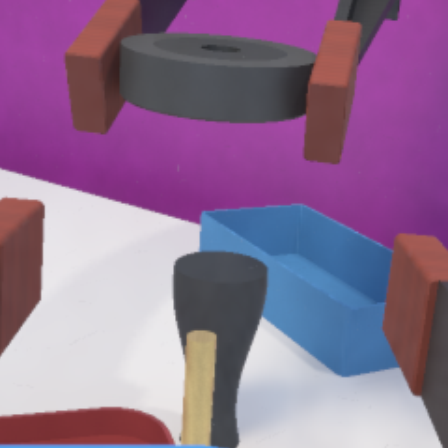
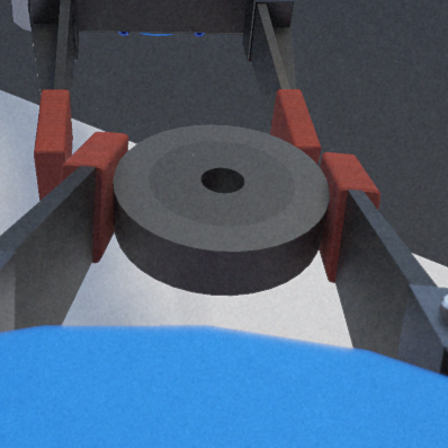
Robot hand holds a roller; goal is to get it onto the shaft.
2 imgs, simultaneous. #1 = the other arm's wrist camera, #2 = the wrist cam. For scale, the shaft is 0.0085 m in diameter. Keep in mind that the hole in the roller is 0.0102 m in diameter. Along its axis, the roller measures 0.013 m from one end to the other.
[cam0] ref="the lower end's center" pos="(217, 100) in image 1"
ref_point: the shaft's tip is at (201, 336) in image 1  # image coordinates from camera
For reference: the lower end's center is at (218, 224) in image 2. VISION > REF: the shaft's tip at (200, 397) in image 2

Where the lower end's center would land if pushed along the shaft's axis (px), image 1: (202, 338)
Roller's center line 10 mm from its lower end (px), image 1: (219, 61)
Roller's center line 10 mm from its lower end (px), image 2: (221, 191)

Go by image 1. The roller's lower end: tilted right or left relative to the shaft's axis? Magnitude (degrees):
0 degrees
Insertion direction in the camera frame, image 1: [-0.08, 0.95, 0.31]
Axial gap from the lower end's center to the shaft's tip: 67 mm
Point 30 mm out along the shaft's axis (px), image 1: (208, 235)

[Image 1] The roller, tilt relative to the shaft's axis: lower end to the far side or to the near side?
Far side

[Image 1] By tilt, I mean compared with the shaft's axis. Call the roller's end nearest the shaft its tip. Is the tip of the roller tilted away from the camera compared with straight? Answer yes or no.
yes

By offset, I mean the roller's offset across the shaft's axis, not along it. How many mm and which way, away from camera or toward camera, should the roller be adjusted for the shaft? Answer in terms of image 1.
2 mm away from the camera.

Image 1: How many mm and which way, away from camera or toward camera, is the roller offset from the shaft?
2 mm toward the camera.
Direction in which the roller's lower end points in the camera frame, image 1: [-0.09, 0.93, 0.36]
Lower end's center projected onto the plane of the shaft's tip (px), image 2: (199, 392)
